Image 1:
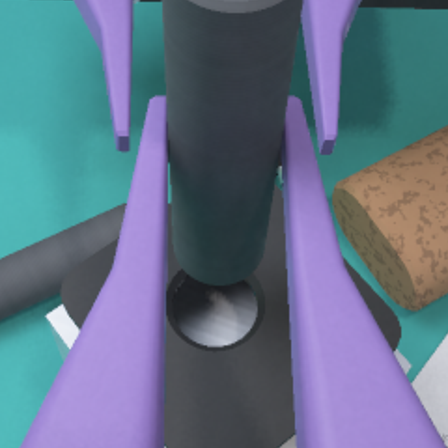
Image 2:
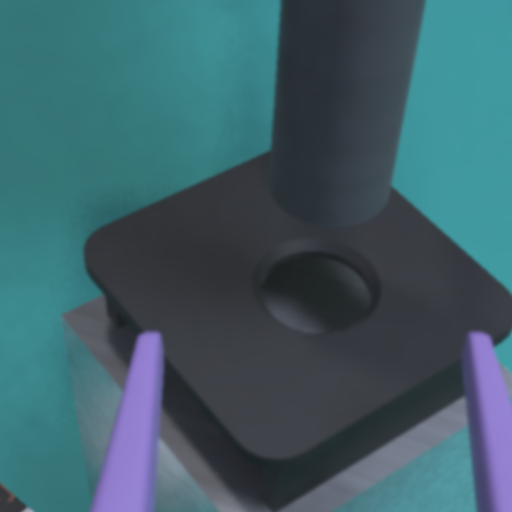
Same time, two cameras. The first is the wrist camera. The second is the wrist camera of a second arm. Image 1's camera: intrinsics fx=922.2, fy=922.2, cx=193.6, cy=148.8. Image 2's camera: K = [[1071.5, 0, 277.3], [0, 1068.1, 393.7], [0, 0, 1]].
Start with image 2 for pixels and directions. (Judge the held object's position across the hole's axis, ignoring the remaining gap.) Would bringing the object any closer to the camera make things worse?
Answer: Yes
